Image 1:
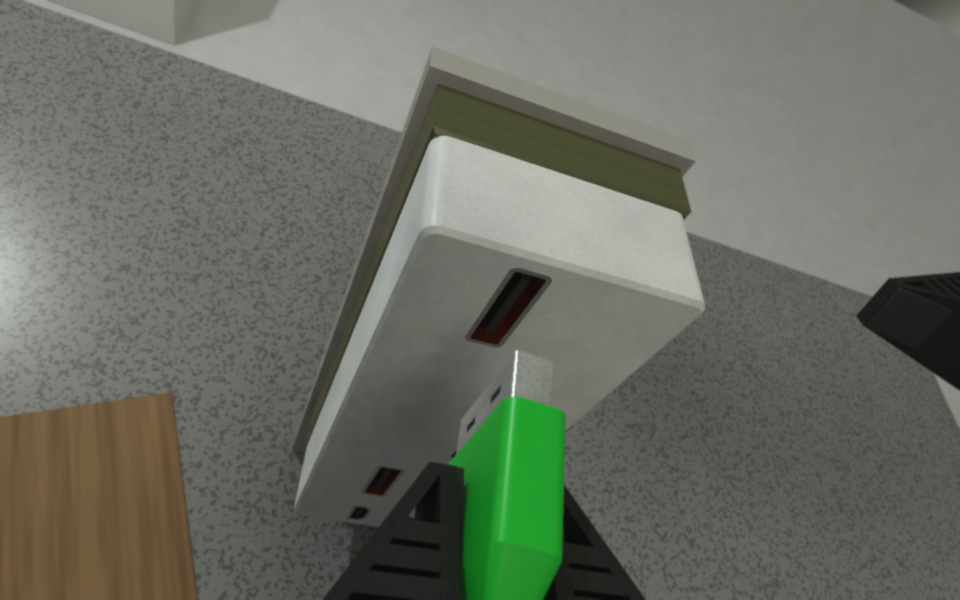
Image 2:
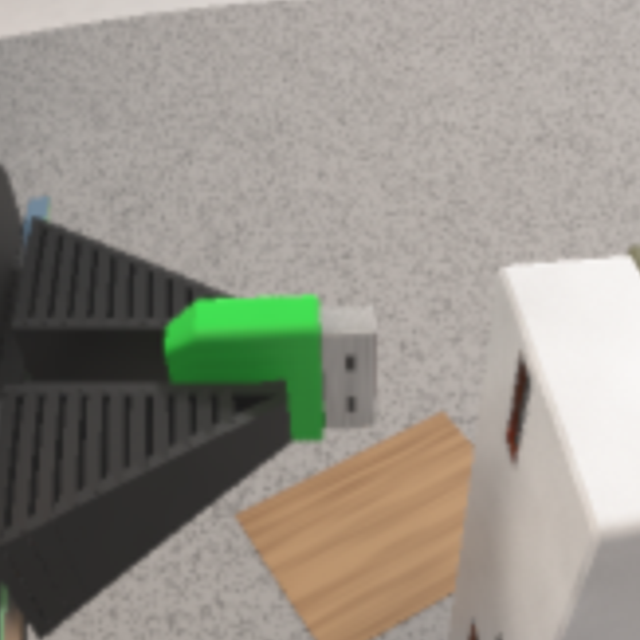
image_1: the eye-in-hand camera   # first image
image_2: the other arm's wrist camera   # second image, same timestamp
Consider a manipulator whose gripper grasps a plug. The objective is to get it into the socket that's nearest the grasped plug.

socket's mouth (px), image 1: [505, 310]
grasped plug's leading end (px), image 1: [503, 392]
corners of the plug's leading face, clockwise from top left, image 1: [515, 348], [554, 361], [493, 429], [460, 419]
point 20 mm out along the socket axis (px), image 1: [505, 390]
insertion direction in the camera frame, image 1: [0.03, -0.79, 0.61]
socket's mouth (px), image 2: [517, 412]
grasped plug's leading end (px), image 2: [375, 369]
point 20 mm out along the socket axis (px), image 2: [418, 425]
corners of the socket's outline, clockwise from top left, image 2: [520, 353], [531, 381], [514, 466], [506, 439]
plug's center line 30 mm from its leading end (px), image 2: [215, 375]
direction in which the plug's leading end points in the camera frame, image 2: [1.00, -0.04, 0.07]
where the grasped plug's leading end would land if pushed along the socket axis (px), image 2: [517, 352]
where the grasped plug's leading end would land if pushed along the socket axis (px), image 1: [503, 273]
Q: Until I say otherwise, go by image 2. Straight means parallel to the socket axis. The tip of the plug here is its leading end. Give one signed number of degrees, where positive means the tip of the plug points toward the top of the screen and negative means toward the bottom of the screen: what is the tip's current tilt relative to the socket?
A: -5
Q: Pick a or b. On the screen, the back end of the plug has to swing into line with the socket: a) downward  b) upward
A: a
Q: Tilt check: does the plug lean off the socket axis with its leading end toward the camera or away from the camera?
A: toward
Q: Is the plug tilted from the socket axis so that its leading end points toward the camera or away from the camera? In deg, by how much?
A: toward, 3 deg
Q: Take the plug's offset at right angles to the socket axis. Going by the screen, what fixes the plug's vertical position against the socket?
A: Bring it lower
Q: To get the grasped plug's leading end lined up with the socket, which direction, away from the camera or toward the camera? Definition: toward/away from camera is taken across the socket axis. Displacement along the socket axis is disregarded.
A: away
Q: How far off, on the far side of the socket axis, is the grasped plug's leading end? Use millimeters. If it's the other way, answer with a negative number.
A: -5.3
